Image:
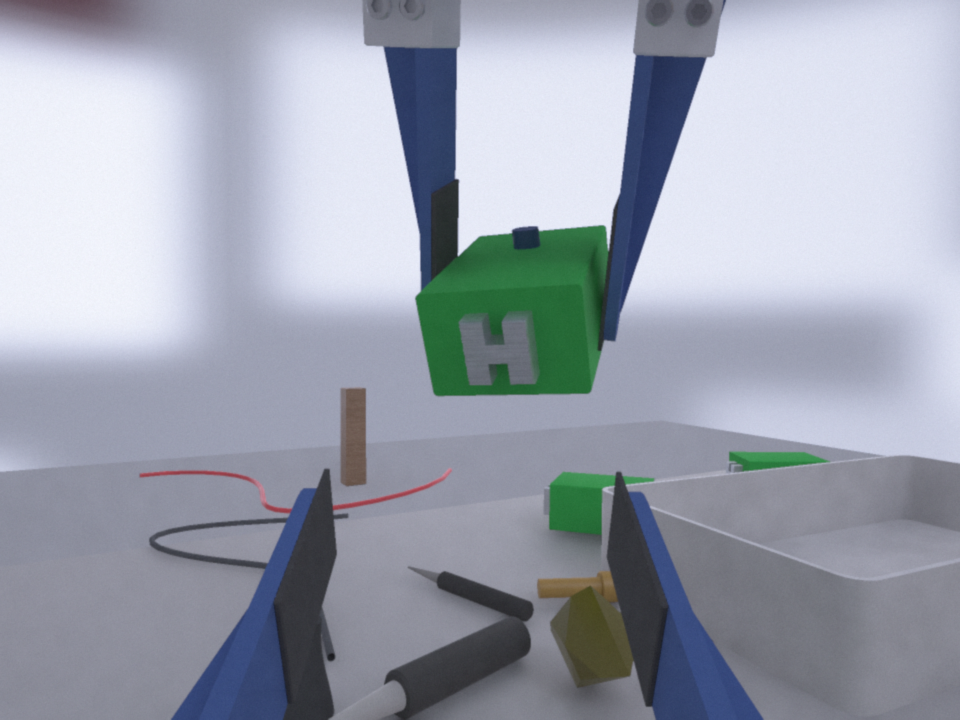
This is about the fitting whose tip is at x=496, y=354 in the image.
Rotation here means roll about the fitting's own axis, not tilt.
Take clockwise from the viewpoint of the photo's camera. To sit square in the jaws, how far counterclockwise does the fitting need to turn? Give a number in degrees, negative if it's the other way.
-10
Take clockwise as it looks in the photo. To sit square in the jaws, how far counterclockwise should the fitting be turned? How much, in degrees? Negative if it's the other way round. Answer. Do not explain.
-10
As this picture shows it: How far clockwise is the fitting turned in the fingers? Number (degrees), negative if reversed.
-10
